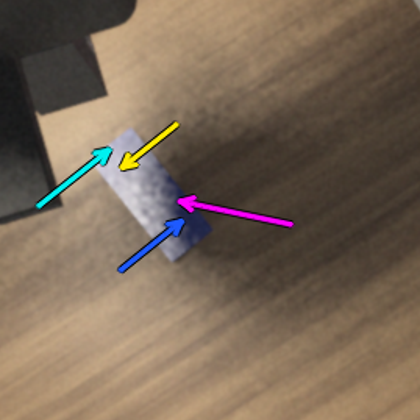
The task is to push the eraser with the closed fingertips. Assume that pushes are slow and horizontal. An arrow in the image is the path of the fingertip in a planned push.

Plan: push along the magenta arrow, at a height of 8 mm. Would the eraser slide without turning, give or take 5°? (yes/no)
no
